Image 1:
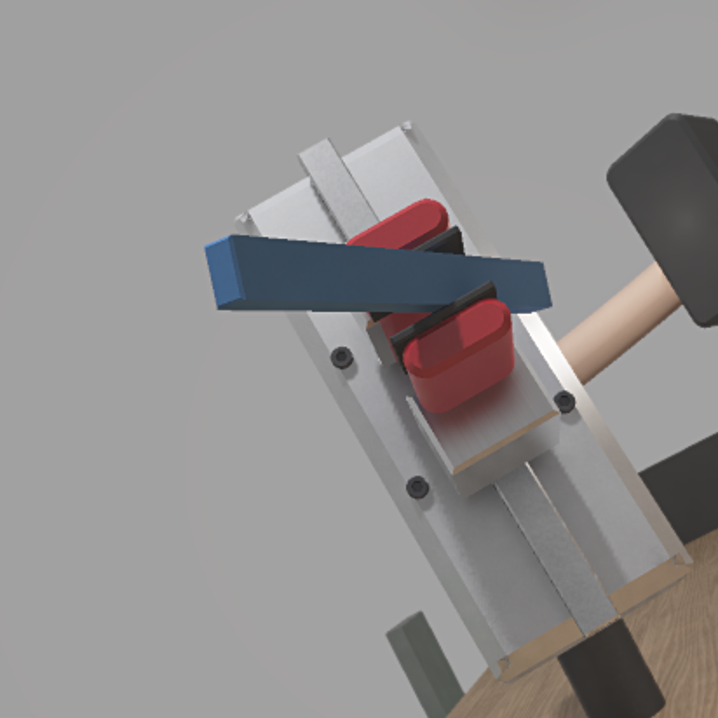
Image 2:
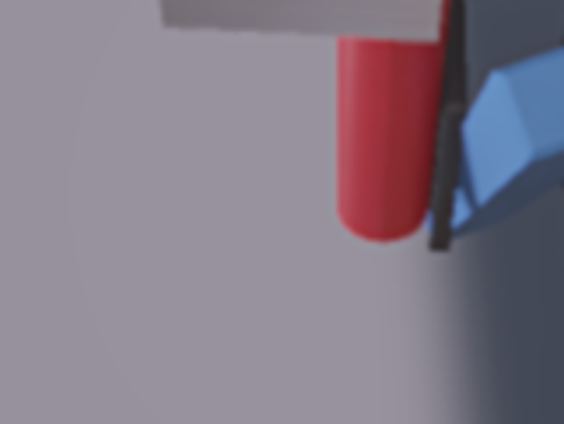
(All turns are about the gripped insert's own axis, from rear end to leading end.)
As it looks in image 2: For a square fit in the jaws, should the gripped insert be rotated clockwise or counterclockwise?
Clockwise

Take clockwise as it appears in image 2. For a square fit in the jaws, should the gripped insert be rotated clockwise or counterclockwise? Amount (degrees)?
22° clockwise

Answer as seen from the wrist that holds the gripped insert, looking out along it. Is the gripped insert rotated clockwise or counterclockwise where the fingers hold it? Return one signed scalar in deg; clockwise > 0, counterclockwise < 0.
-22

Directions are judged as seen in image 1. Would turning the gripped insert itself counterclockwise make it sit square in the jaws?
Yes
